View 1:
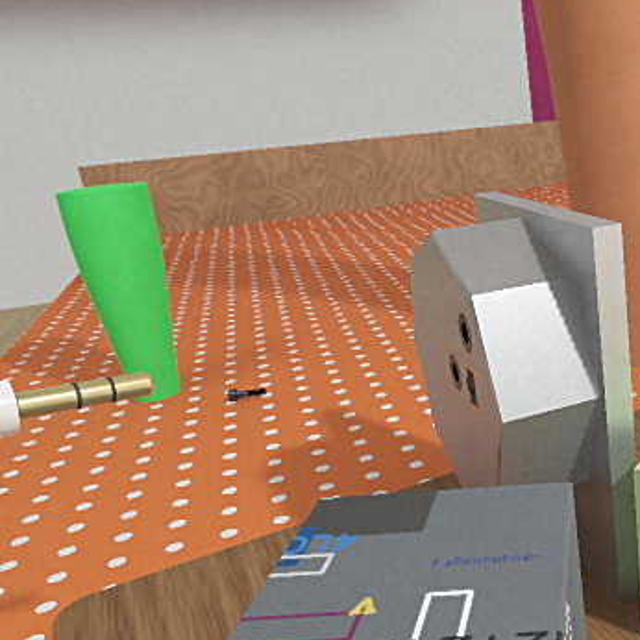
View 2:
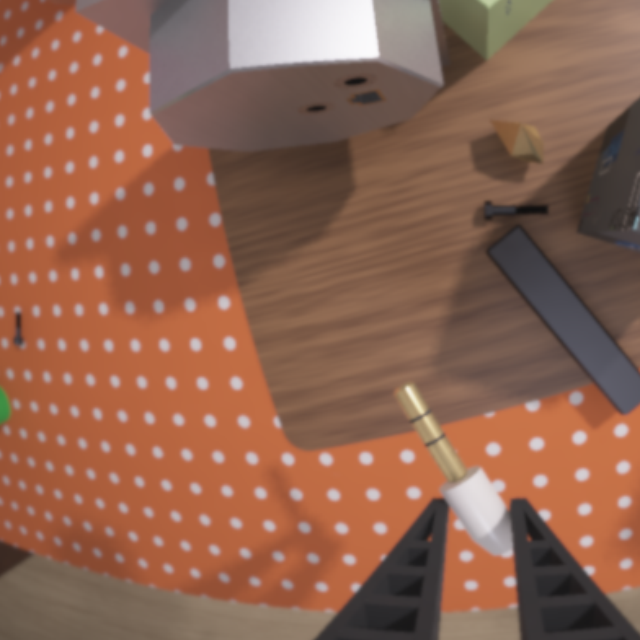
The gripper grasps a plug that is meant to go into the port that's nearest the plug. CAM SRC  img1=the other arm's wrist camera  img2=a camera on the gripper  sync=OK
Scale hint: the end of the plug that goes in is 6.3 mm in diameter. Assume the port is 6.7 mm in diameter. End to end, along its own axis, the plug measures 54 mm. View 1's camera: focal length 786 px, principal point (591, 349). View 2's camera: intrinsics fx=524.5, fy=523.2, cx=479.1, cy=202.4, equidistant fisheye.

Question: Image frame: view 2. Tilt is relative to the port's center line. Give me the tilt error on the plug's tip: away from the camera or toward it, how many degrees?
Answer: Away from the camera, 12.5°
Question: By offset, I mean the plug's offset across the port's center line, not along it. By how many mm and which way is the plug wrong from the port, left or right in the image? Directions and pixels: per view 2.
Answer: 1 mm left
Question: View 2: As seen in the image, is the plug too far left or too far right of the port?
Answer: Too far left
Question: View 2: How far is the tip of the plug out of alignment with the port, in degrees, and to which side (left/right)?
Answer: 18.9 degrees, left
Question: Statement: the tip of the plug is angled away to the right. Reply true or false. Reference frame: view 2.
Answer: false
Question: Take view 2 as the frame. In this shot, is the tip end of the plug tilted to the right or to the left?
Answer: It's tilted to the left.
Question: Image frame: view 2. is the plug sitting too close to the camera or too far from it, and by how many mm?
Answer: too close to the camera, 4 mm
